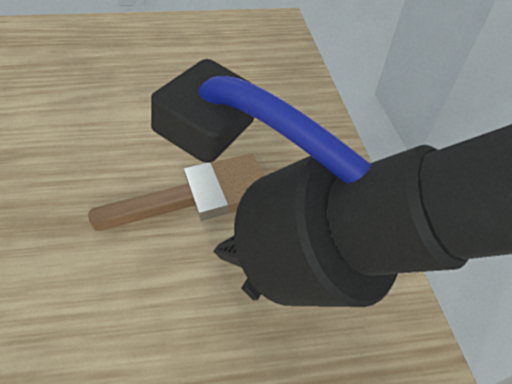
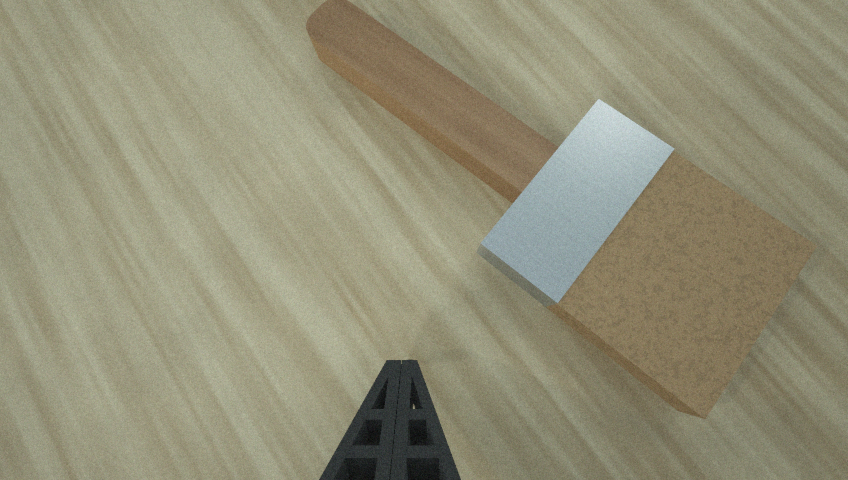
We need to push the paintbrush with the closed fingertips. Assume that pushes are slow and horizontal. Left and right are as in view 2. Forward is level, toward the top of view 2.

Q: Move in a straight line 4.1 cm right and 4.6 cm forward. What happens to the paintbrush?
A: It slides along with almost no turn.

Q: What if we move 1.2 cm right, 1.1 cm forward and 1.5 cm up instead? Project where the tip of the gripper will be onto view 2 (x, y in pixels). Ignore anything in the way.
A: (447, 329)
